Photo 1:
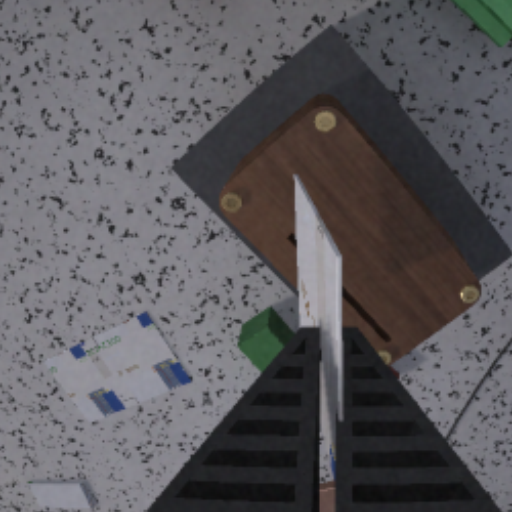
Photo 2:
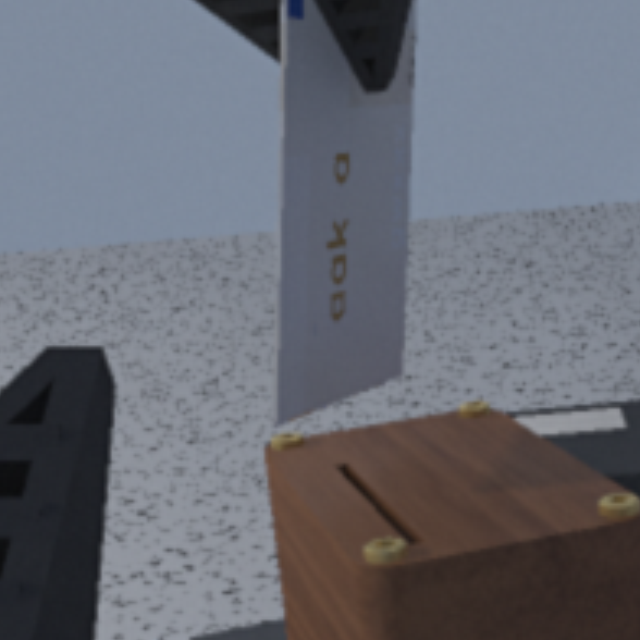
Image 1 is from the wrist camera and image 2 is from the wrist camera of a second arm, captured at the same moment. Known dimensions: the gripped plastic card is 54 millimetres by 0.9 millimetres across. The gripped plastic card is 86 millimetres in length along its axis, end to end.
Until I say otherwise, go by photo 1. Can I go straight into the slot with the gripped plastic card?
No. Swing the gripped plastic card's rear end 7° left and 4° away from the camera, pivoting on its tip. Turn it 40° counterclockwise, as seen from its rear end. Move the gripped plastic card 14.6 mm right and 18.8 mm away from the camera. Then guide it straight in.
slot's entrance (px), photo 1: x=342, y=290
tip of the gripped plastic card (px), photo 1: x=298, y=256
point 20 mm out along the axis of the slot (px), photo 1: x=344, y=316
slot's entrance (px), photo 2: x=375, y=500
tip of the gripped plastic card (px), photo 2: x=342, y=399
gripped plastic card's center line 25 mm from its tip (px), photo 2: x=346, y=271
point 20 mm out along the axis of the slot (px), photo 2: x=363, y=393
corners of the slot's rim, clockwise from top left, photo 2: x=334, y=466, x=347, y=463, x=425, y=542, x=409, y=545
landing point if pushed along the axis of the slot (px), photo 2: x=350, y=468
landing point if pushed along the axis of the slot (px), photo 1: x=299, y=242
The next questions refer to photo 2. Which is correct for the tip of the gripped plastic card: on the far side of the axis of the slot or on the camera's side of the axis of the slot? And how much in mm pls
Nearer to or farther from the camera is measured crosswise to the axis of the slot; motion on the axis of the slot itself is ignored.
23.4 mm to the far side
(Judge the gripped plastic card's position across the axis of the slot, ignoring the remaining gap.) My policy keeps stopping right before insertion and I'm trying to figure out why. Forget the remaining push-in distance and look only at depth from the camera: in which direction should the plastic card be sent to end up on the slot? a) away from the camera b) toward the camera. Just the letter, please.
b
